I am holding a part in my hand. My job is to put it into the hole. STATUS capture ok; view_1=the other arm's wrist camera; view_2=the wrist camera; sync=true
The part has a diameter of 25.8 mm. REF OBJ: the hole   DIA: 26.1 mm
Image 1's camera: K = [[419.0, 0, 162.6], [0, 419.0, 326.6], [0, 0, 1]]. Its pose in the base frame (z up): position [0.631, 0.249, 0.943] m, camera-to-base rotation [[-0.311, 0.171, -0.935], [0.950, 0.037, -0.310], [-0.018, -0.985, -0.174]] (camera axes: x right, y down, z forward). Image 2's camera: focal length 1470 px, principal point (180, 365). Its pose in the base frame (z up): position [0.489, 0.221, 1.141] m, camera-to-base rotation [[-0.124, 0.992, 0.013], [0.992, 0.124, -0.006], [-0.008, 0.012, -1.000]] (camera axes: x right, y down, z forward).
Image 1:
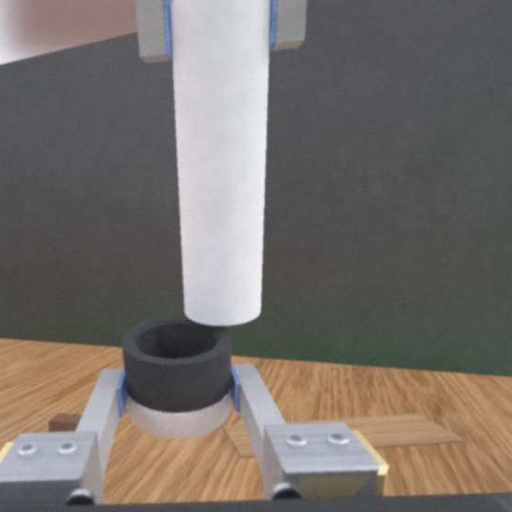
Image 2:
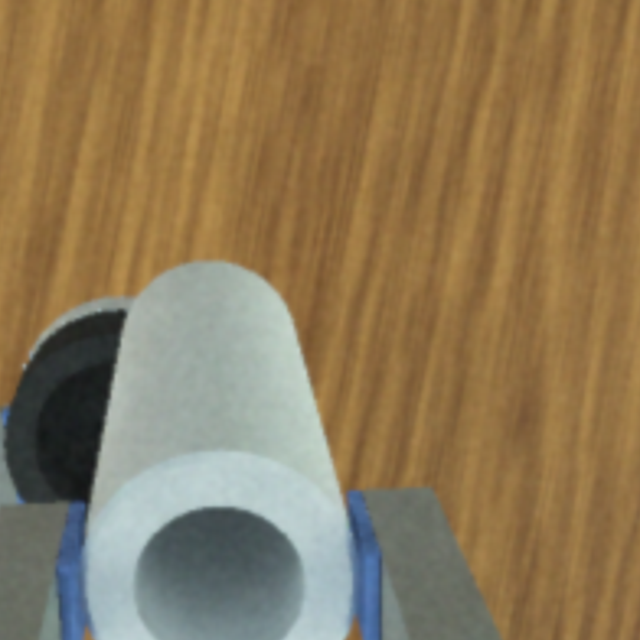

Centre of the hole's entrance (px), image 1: (176, 337)
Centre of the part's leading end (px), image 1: (222, 310)
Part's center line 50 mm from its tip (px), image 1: (220, 154)
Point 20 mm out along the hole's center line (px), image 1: (173, 277)
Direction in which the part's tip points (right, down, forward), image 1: [0.07, 0.91, 0.41]
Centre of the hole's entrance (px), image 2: (118, 445)
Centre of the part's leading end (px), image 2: (208, 345)
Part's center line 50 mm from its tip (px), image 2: (213, 453)
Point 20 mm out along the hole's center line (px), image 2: (113, 489)
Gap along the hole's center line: 2.9 mm
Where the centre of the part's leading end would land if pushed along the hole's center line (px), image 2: (208, 340)
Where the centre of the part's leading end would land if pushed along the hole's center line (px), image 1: (222, 317)
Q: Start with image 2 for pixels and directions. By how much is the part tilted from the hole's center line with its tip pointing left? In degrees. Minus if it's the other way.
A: -0.8
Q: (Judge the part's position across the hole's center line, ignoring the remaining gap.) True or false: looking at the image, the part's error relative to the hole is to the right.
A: True
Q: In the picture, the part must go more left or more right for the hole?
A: More left
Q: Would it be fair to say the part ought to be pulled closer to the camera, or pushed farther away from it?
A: pushed
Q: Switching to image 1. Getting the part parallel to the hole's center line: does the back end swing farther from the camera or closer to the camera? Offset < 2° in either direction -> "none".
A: none
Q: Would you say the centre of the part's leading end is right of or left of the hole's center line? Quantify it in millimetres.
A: Right, 15.4 mm
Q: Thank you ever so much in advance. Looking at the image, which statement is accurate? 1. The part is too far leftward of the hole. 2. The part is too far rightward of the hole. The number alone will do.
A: 2
